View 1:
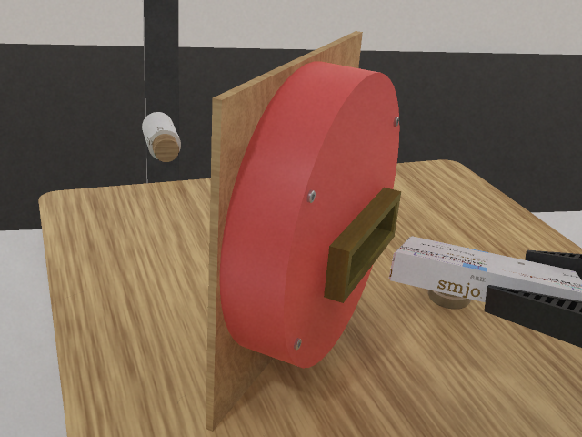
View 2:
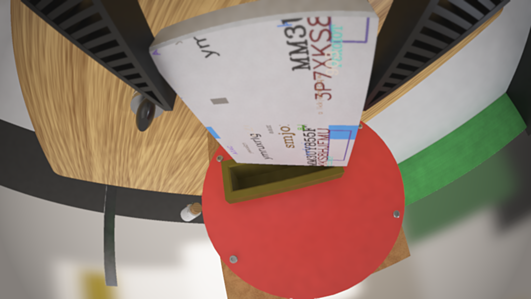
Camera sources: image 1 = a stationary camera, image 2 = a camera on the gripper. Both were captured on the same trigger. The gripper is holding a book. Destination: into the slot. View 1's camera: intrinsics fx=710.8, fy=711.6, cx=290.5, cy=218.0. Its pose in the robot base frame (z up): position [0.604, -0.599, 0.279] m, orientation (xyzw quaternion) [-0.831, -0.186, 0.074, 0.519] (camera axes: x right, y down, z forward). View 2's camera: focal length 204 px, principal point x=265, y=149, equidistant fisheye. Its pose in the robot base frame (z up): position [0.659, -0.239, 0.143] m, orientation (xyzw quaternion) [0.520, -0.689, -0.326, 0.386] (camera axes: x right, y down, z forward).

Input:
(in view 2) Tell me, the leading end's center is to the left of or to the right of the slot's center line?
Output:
Right
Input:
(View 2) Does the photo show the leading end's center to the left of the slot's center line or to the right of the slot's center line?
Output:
Right
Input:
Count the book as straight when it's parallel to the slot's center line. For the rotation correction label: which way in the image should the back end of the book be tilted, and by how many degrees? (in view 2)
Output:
Right, 7°
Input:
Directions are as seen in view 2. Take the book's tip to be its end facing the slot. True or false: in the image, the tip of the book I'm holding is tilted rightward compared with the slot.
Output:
True
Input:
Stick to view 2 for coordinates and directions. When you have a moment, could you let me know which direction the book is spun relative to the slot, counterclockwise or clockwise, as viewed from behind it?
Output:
Clockwise
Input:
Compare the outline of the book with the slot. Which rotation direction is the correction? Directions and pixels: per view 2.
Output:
Counterclockwise
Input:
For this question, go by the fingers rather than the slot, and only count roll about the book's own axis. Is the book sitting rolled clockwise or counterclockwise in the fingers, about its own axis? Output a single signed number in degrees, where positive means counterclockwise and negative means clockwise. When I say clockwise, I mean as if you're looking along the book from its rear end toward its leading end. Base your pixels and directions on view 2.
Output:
-8
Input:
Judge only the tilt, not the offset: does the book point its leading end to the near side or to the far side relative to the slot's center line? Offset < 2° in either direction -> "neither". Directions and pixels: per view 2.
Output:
neither
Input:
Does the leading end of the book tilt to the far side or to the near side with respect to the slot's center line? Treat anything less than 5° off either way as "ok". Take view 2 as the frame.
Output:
ok
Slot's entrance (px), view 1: x=374, y=243
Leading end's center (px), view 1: x=400, y=256
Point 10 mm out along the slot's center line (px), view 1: x=390, y=247
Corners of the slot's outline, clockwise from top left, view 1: x=397, y=204, x=392, y=231, x=348, y=288, x=352, y=257
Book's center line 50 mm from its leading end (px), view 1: x=489, y=275
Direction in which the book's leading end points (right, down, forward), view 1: [-0.95, -0.20, 0.25]
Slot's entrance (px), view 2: x=281, y=167
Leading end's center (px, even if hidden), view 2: x=290, y=154
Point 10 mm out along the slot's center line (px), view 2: x=280, y=161
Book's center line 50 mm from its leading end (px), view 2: x=276, y=107
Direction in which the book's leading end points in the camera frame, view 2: [0.24, 0.45, 0.86]
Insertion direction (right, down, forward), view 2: [0.12, 0.48, 0.87]
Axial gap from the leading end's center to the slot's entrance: 17.9 mm
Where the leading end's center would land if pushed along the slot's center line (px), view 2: x=291, y=165
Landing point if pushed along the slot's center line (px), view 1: x=370, y=247
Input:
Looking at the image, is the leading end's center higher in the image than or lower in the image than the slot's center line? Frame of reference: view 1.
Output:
Lower
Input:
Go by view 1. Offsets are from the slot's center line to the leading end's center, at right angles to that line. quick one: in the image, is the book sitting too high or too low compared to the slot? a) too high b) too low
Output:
b
